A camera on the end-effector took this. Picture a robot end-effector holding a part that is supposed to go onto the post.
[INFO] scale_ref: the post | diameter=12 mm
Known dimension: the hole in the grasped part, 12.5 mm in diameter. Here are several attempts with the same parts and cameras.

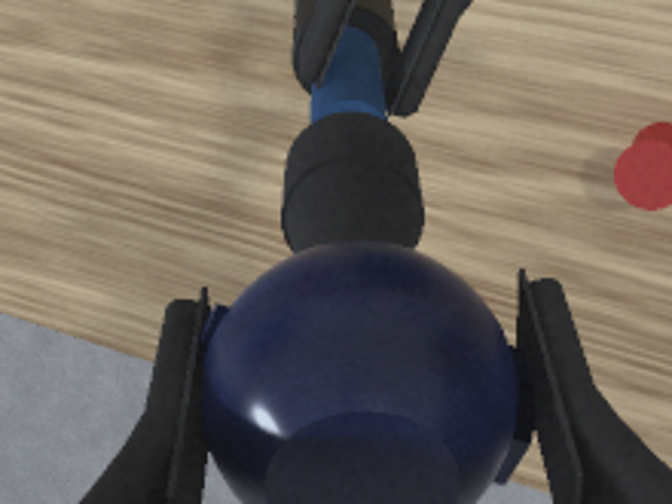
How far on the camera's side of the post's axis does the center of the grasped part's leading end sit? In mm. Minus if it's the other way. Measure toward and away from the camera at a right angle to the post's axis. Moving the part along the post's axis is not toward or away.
0.0
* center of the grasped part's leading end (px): (351, 171)
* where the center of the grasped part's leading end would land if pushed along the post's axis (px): (349, 137)

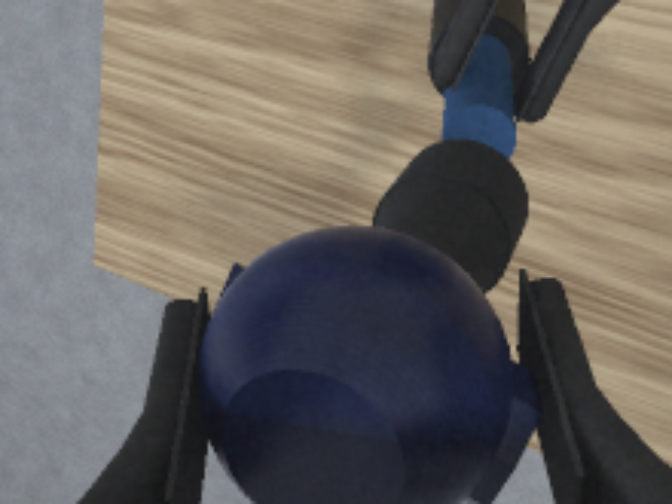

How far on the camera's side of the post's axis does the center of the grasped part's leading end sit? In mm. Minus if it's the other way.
+1.5
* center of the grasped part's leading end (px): (463, 200)
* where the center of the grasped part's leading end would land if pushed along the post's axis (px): (465, 131)

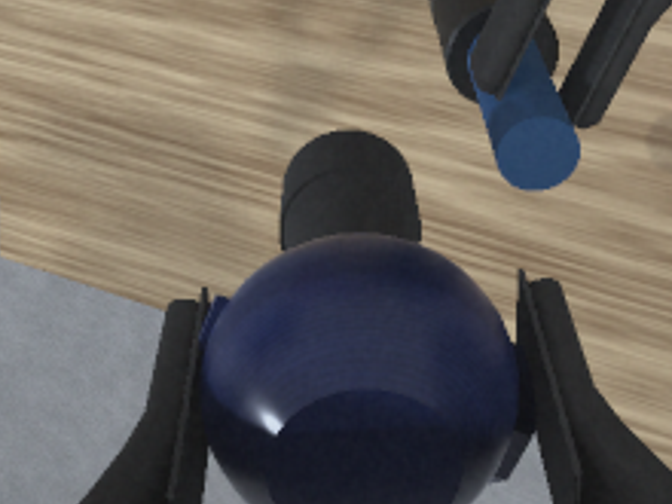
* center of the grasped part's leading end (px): (348, 190)
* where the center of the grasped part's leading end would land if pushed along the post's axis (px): (347, 183)

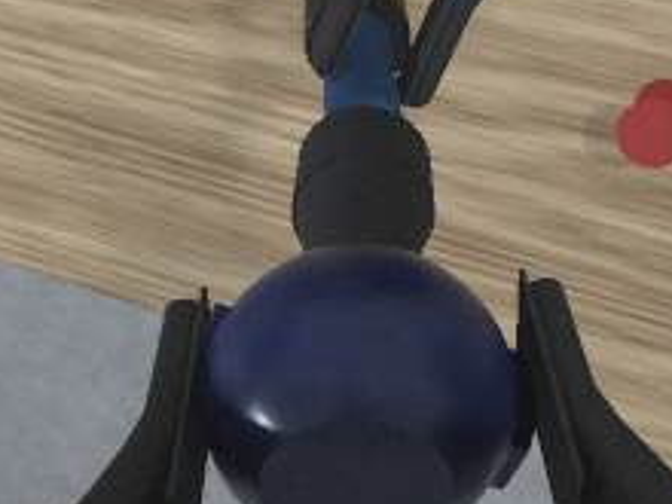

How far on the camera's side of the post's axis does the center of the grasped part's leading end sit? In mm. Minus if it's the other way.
+1.9
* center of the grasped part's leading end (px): (364, 164)
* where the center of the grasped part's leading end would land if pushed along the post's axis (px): (361, 120)

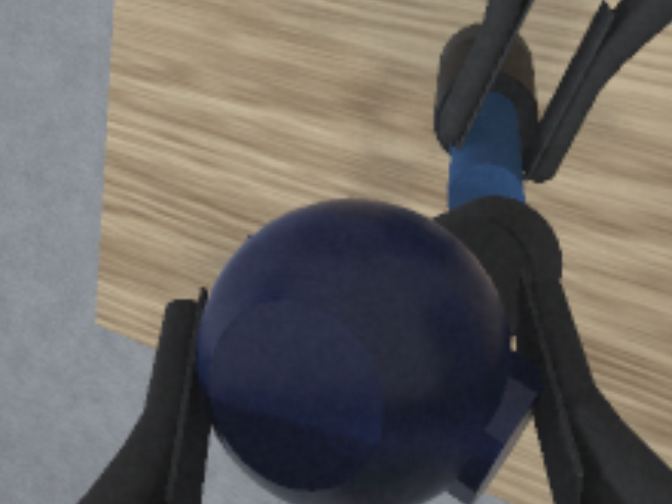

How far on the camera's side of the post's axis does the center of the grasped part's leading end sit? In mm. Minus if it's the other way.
-1.7
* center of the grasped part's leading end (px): (498, 260)
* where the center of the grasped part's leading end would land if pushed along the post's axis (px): (497, 209)

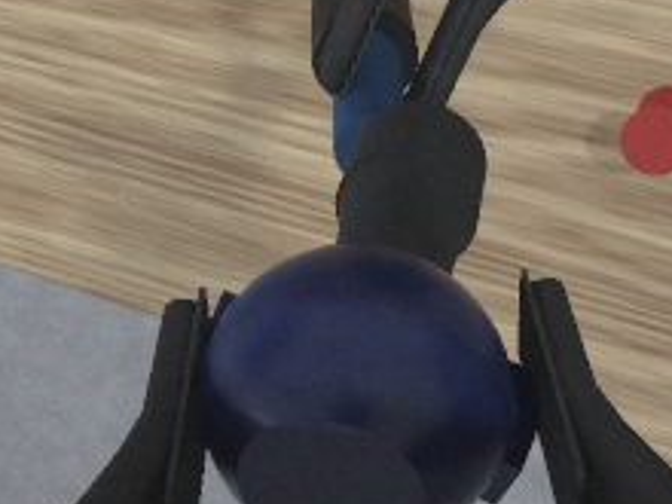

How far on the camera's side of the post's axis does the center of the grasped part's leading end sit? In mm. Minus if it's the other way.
+4.5
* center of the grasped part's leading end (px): (420, 160)
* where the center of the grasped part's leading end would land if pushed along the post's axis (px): (413, 118)
